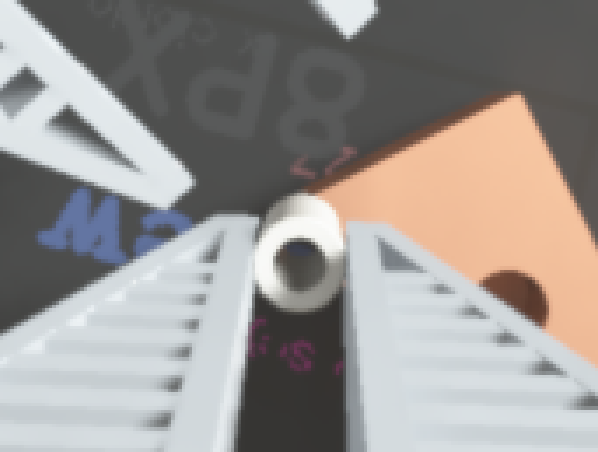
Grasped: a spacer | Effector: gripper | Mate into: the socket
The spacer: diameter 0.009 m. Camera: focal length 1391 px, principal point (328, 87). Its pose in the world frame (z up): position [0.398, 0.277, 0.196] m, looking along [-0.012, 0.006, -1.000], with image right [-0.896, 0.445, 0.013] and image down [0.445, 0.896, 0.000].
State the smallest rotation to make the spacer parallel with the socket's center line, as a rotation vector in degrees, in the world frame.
[0, 0, 0]

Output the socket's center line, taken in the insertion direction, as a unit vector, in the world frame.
[0.00, 0.00, -1.00]

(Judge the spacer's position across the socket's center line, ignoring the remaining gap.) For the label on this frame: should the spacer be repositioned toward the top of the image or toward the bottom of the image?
Bottom

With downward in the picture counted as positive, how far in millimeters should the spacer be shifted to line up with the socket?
+11 mm

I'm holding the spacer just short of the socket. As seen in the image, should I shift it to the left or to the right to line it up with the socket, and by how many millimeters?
To the right, 26 mm

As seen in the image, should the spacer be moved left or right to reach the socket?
Right

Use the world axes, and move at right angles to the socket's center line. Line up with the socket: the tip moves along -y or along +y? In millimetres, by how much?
21 mm +y

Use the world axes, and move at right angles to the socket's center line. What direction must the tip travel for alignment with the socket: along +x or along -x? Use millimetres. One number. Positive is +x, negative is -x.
-18

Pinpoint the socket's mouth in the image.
(508, 310)

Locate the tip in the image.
(301, 233)

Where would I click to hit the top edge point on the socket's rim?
(508, 269)

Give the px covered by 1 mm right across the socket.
8.1

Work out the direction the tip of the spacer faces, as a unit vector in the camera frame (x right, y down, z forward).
[-0.01, 0.01, 1.00]

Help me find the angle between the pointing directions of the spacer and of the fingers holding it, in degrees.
12

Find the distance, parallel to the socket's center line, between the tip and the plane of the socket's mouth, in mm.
Hard to tell from nearly end-on: probably 4 to 22 mm. A look from the side would settle it.

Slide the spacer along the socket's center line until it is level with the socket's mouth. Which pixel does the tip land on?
(302, 224)

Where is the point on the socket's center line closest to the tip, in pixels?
(521, 324)
